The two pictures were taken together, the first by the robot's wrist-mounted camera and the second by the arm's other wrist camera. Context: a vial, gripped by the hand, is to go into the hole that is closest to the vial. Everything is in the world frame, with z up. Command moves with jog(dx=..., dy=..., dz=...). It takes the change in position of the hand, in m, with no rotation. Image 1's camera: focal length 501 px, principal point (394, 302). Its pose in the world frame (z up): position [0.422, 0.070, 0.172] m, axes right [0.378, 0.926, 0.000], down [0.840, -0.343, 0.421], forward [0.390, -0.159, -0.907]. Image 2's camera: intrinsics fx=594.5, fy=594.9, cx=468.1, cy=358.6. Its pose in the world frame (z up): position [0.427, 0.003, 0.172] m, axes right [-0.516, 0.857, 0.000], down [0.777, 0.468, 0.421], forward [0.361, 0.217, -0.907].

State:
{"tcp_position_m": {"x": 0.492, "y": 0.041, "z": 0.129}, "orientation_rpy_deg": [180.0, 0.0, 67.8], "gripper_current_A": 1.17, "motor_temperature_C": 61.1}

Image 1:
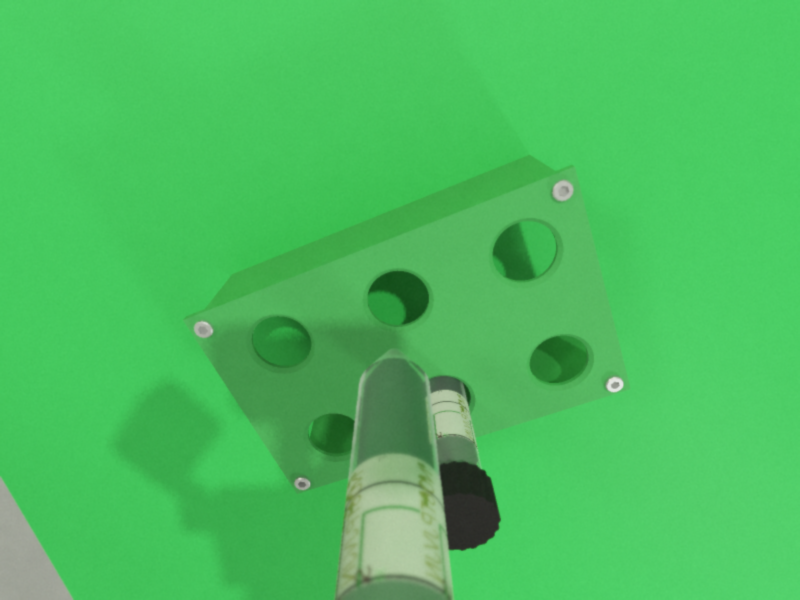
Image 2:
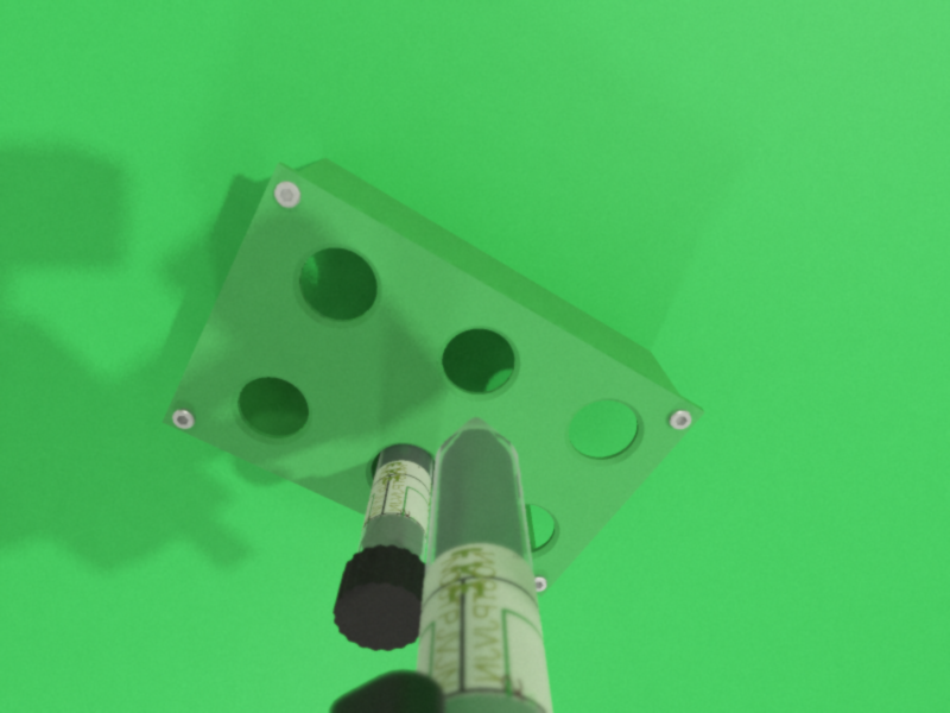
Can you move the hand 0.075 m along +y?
jog(dx=0.000, dy=0.075, dz=0.000)

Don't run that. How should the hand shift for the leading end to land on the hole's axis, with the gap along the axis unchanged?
jog(dx=0.000, dy=0.001, dz=0.000)
